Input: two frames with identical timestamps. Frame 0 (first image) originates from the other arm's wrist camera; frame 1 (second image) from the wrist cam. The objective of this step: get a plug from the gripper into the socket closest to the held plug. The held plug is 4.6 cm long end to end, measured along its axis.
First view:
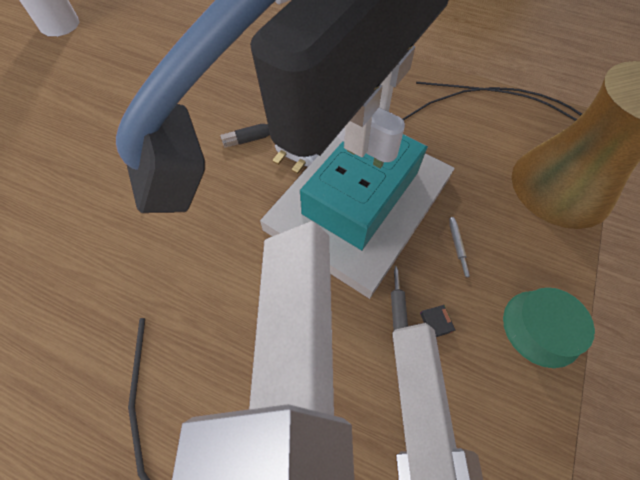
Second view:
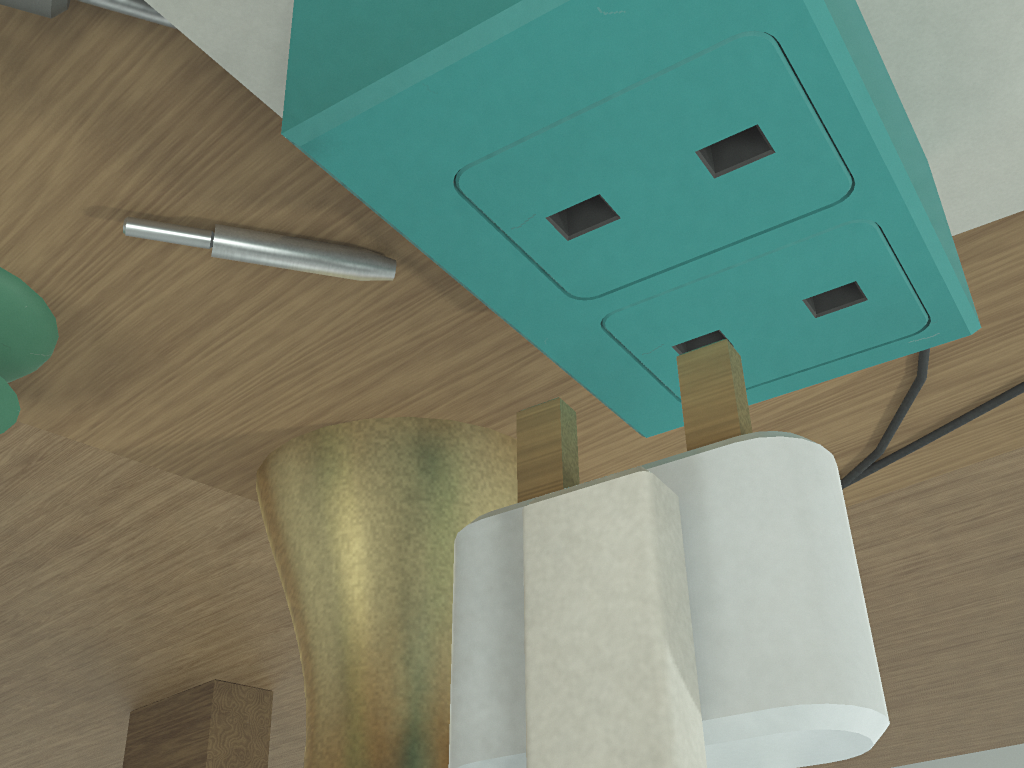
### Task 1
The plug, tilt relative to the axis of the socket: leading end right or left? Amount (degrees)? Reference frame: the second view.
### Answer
right, 1°
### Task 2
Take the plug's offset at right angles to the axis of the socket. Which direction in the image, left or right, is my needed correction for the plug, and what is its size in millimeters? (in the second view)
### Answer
Right, 7 mm
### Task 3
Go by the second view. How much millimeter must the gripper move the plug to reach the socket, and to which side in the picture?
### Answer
7 mm to the right
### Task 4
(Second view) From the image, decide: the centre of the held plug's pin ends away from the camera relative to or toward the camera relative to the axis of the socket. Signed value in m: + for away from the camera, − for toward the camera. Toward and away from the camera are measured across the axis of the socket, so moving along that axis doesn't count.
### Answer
+0.003
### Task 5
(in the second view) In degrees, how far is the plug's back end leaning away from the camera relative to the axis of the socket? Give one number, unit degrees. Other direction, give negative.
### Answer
-3
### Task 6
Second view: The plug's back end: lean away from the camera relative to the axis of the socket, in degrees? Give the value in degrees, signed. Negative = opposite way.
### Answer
-3
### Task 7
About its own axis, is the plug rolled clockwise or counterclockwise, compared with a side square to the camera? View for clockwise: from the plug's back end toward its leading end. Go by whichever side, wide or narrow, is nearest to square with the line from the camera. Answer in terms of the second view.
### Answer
counterclockwise
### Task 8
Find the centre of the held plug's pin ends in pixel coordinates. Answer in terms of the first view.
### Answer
(364, 158)
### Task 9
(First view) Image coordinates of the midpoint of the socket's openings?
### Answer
(352, 176)
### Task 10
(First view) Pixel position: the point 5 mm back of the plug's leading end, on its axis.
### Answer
(365, 154)
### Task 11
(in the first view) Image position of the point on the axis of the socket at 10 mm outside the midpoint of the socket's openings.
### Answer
(353, 168)
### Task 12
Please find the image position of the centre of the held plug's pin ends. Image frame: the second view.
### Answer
(624, 382)
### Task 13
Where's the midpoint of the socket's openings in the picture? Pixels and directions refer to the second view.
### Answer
(656, 186)
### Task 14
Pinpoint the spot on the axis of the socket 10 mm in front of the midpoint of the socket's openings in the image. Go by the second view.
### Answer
(665, 246)
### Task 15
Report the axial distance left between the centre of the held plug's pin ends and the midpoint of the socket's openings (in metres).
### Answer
0.027 m
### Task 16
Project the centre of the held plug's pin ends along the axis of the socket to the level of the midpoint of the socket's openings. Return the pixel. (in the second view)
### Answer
(605, 209)
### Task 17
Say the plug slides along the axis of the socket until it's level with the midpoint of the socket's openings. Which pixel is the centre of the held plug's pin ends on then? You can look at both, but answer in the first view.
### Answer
(361, 181)
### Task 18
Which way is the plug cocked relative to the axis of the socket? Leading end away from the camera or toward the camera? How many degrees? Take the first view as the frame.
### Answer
away, 3°
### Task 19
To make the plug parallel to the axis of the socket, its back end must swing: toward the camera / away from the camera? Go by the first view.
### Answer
away
